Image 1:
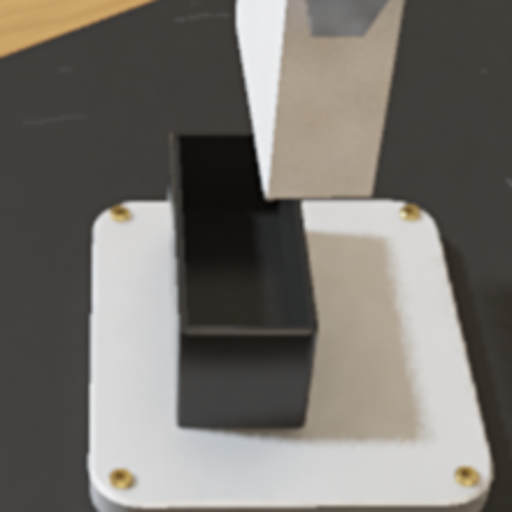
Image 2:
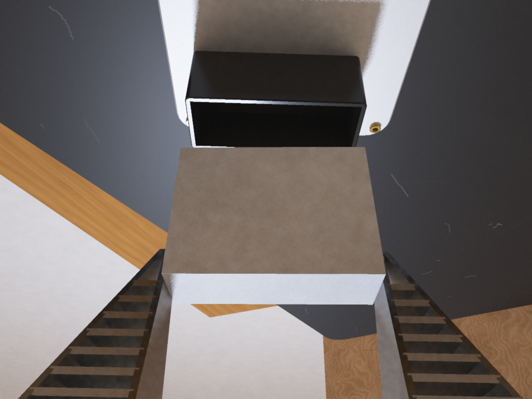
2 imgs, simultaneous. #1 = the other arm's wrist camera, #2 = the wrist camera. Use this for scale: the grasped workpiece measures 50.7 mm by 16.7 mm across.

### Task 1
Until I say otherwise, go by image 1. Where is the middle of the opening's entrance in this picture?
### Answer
(239, 223)
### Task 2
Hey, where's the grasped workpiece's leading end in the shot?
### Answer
(299, 103)
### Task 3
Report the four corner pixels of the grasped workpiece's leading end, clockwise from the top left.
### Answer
(236, 21), (328, 20), (371, 196), (266, 198)
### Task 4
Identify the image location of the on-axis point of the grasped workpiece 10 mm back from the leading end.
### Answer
(305, 50)
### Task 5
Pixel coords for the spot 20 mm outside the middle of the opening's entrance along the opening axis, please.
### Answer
(246, 129)
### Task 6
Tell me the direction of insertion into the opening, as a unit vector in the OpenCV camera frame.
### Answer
[-0.01, 0.64, 0.77]
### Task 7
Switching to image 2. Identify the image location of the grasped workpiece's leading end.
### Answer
(272, 166)
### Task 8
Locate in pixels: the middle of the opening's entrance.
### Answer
(274, 127)
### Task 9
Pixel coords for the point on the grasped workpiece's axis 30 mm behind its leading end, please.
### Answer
(272, 257)
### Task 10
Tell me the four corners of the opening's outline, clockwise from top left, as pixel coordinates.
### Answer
(189, 101), (362, 106), (350, 150), (195, 145)
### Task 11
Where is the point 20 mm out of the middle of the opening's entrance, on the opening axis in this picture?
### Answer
(273, 173)
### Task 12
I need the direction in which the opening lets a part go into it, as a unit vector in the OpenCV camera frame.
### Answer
[0.03, -0.81, 0.59]
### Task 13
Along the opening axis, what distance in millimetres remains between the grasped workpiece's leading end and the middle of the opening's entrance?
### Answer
24.6 mm
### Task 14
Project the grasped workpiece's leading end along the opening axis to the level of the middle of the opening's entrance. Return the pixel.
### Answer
(273, 107)
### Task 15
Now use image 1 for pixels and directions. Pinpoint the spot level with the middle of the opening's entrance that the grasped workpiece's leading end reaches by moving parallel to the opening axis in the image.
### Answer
(287, 220)
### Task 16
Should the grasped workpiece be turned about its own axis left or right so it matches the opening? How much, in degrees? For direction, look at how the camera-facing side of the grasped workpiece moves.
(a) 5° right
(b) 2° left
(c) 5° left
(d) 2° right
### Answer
b
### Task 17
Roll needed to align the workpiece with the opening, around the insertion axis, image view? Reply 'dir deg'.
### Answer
cw 2
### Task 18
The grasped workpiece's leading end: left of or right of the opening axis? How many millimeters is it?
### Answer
Right, 8.6 mm
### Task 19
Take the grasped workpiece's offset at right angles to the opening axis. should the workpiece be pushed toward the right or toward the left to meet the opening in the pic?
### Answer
toward the left
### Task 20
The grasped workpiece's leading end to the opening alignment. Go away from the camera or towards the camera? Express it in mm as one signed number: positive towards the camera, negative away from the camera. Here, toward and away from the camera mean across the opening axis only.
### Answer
1.8
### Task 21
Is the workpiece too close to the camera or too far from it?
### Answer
Too far
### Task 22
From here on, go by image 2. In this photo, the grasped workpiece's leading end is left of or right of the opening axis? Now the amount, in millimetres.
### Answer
Left, 0.5 mm
